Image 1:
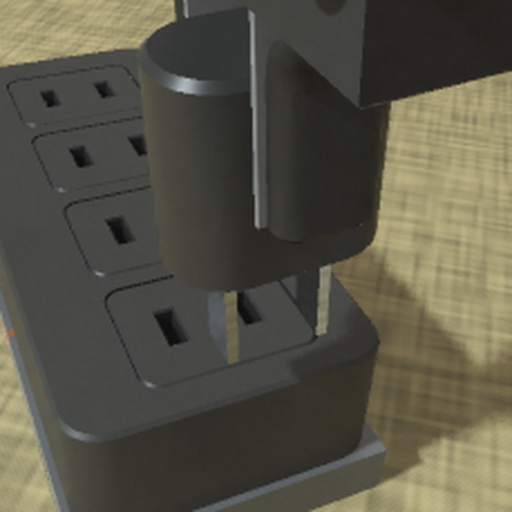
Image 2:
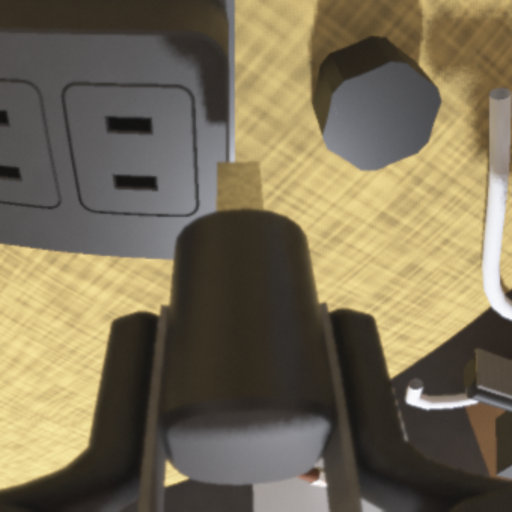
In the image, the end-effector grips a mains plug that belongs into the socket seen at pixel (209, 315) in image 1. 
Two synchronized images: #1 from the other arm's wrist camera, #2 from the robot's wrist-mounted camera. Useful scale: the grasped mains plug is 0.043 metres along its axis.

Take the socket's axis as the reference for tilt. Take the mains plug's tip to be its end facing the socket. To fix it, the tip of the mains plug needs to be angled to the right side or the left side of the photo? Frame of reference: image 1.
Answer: It needs to be angled to the left side.

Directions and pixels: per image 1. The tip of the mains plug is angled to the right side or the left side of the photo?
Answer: It is angled to the right side.

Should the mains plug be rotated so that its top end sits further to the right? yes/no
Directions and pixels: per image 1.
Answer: yes

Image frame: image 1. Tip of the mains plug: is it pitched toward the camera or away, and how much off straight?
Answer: Away, 2°

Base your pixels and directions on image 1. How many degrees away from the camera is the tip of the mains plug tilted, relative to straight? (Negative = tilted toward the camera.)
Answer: 2°

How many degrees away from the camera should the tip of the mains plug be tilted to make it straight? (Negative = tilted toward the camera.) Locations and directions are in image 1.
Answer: -2°

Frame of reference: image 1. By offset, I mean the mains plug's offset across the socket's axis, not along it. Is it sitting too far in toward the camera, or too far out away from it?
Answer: Too far in toward the camera

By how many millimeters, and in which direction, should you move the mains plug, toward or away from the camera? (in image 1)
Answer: 17 mm away from the camera

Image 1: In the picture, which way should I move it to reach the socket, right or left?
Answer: left

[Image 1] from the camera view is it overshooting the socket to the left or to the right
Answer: to the right

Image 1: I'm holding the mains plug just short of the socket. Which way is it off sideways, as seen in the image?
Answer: Right.
